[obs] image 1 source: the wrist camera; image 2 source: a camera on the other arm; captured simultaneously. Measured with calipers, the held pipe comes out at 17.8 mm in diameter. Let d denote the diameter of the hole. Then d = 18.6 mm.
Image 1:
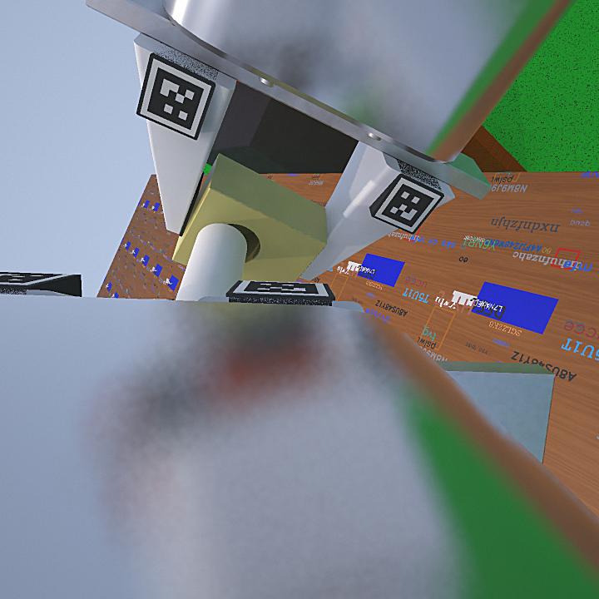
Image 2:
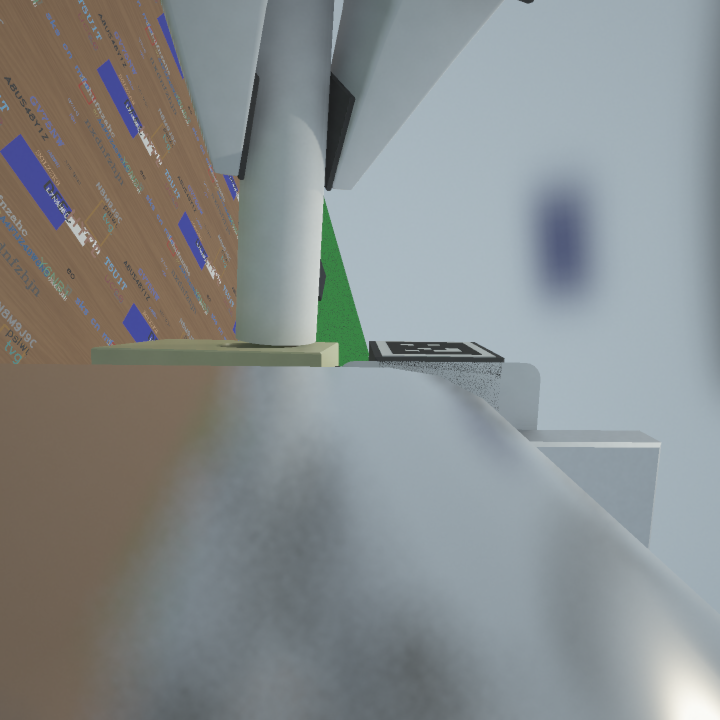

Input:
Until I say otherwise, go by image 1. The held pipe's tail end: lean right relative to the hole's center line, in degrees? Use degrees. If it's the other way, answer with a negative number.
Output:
-1.5
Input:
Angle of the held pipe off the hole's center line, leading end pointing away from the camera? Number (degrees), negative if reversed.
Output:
6.3
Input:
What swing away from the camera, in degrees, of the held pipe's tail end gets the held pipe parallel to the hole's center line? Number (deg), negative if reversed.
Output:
6.3
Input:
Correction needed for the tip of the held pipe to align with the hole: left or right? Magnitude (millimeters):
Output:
4.2 mm right
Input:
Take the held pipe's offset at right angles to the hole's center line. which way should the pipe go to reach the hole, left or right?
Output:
right
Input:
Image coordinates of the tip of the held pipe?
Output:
(221, 245)
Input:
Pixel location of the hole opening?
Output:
(234, 244)
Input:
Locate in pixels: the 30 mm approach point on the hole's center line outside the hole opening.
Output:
(223, 307)
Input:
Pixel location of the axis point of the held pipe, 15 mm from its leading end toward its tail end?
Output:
(215, 271)
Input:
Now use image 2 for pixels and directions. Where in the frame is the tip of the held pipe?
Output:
(276, 338)
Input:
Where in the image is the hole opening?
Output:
(256, 345)
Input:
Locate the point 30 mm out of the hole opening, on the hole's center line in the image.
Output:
(257, 207)
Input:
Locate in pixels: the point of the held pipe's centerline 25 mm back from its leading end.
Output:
(280, 224)
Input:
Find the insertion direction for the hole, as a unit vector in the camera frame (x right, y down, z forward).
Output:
[-0.02, 1.00, 0.09]
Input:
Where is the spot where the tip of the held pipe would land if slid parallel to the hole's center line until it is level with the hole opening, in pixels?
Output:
(276, 345)
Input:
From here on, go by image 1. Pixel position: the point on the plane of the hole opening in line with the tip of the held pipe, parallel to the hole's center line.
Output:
(222, 242)
